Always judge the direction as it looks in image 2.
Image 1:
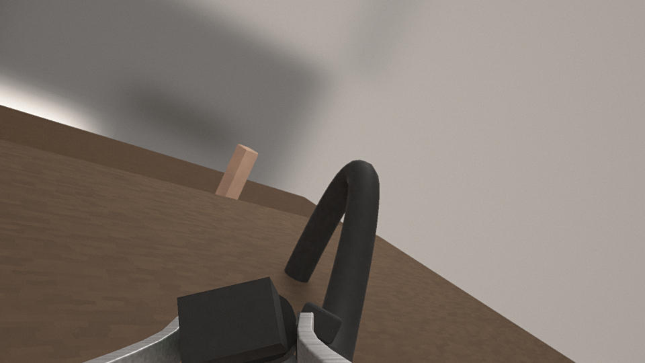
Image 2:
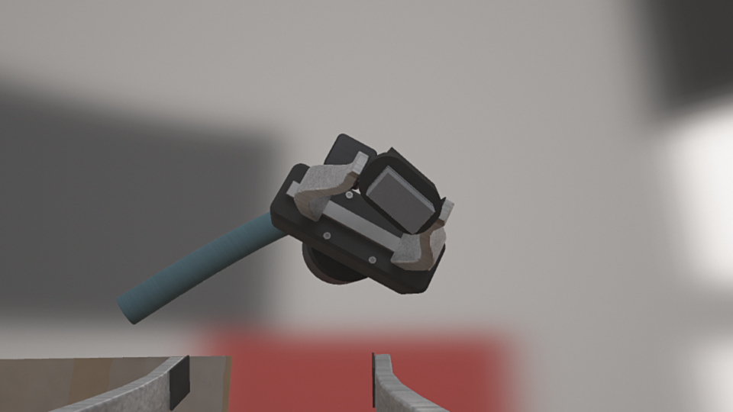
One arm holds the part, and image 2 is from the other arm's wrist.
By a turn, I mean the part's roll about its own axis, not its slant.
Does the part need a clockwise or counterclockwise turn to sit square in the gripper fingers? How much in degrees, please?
counterclockwise, 12.1°
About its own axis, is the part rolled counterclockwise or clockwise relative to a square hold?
clockwise
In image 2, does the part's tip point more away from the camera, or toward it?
toward
